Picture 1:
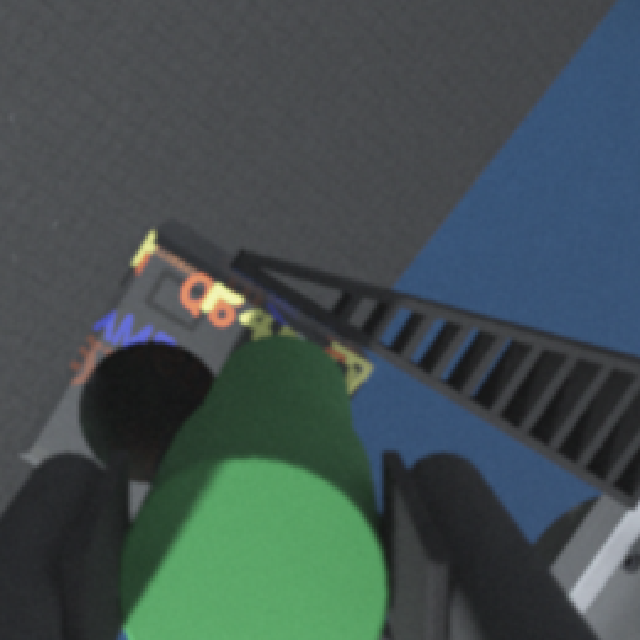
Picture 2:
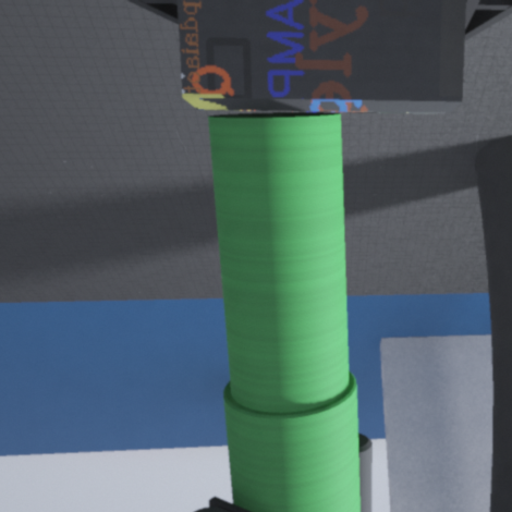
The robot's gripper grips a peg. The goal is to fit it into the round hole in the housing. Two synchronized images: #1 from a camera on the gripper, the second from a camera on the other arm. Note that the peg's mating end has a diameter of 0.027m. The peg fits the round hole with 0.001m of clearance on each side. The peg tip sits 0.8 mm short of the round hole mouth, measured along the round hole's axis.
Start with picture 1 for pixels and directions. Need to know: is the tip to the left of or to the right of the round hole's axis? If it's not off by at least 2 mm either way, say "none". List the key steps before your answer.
Tip at (280, 402), round hole at (152, 413)
Gap along the axis ≈ 0.8 mm
Pushed straight in, it lands at (280, 401)
Its miss has a component of 128.2 px to the right
Scale that way ≈ 5.1 px/mm
Offset = 128.2 / 5.1 = 25.1 mm
Answer: Right
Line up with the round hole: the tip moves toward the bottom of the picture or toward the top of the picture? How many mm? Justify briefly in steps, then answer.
Tip at (280, 402), round hole at (152, 413)
Gap along the axis ≈ 0.8 mm
Pushed straight in, it lands at (280, 401)
Its miss has a component of 11.2 px toward the top of the picture
Scale that way ≈ 4.99 px/mm
Offset = 11.2 / 4.99 = 2.2 mm
Answer: 2.2 mm down
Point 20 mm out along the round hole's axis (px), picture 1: (142, 436)
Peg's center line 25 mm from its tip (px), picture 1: (276, 431)
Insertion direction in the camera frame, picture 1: [0.00, -0.17, 0.98]
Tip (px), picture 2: (275, 114)
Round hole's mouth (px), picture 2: (353, 112)
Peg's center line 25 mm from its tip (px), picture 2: (282, 232)
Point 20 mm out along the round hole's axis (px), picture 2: (352, 196)
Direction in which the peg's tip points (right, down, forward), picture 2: [-0.01, -0.97, -0.26]
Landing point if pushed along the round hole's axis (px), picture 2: (275, 110)
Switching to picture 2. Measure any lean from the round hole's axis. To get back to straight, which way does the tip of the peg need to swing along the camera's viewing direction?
Away from the camera
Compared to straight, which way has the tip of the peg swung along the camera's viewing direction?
Toward the camera
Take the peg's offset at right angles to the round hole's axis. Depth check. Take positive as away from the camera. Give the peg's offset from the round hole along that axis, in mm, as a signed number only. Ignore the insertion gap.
-18.6
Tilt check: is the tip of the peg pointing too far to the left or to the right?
left
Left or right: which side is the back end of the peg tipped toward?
Right
